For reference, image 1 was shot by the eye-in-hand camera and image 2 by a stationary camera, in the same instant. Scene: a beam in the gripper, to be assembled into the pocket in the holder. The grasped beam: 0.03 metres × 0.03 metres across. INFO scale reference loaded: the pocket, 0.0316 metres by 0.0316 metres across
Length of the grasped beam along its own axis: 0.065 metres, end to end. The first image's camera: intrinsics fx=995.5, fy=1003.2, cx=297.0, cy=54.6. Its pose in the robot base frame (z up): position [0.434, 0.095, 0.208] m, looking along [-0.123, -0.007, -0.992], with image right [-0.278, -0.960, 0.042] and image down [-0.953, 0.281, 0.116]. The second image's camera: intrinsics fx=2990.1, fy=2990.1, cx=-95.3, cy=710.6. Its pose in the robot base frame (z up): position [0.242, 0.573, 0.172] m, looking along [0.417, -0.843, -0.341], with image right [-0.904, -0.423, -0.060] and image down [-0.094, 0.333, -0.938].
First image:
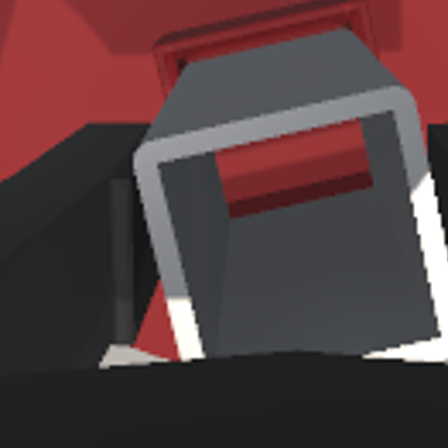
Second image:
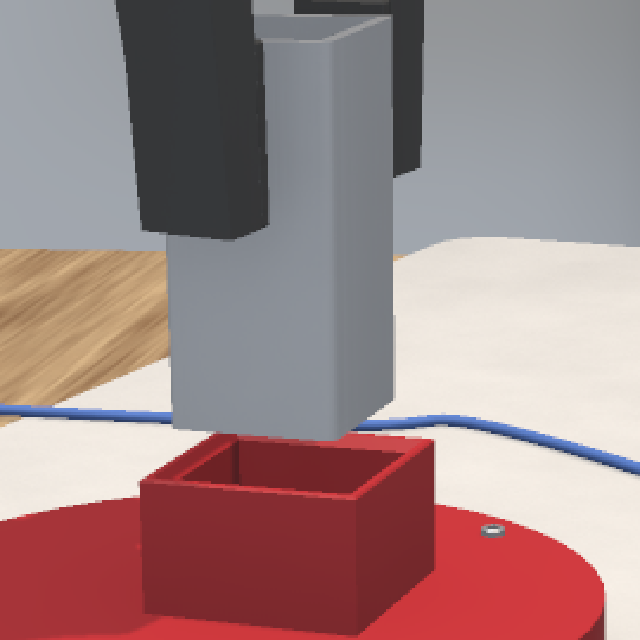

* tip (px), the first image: [286, 132]
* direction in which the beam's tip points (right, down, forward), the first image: [-0.04, -0.12, 0.99]
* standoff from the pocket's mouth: 7.9 mm
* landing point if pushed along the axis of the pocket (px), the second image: [284, 457]
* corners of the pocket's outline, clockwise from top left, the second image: [166, 475], [239, 429], [408, 441], [342, 490]
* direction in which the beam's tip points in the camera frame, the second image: [0.06, 0.94, 0.35]
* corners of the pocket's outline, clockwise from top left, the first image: [175, 62], [351, 22], [388, 194], [216, 233]
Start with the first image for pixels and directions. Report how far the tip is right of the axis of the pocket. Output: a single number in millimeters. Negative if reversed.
0.3
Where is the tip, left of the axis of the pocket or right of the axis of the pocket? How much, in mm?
0.3 mm right
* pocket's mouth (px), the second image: [288, 458]
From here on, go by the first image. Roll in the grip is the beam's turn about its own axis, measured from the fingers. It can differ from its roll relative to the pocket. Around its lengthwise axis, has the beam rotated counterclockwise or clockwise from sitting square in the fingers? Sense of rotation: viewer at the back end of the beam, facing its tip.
counterclockwise
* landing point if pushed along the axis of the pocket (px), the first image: [284, 123]
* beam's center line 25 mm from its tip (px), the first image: [290, 165]
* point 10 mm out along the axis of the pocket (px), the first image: [285, 140]
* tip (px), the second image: [284, 412]
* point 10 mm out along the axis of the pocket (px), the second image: [287, 401]
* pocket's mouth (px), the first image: [283, 129]
